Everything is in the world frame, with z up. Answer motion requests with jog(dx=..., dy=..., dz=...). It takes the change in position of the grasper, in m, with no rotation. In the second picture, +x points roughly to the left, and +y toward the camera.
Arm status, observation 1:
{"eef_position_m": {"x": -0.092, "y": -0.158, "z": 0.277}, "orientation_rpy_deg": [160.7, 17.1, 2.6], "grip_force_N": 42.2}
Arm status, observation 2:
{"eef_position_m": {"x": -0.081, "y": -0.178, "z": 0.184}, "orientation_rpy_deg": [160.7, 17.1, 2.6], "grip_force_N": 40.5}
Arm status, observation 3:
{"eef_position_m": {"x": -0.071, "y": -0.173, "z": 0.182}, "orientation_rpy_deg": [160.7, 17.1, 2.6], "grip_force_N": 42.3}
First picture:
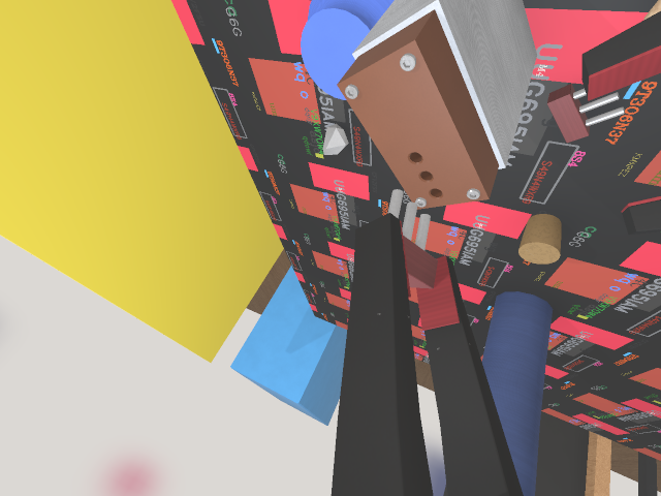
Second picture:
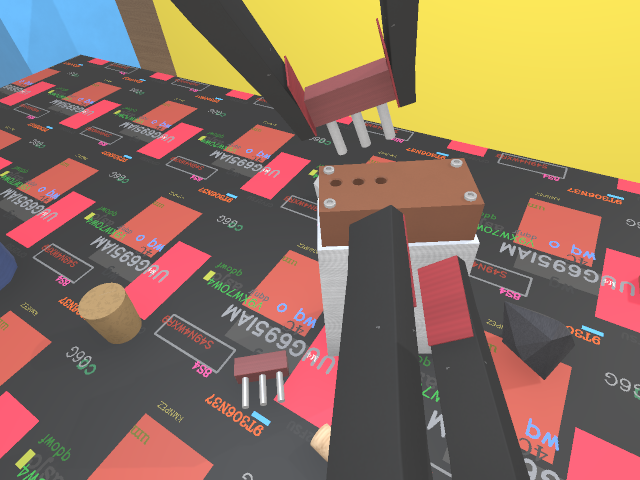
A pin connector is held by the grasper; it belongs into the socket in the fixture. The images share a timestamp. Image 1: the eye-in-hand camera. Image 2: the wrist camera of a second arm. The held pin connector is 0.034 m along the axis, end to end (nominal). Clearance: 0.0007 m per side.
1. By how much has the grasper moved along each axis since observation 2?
{"x": 0.010, "y": 0.005, "z": -0.002}
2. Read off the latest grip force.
42.3 N
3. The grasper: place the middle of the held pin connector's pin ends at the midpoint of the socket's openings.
jog(dx=0.004, dy=-0.002, dz=-0.023)
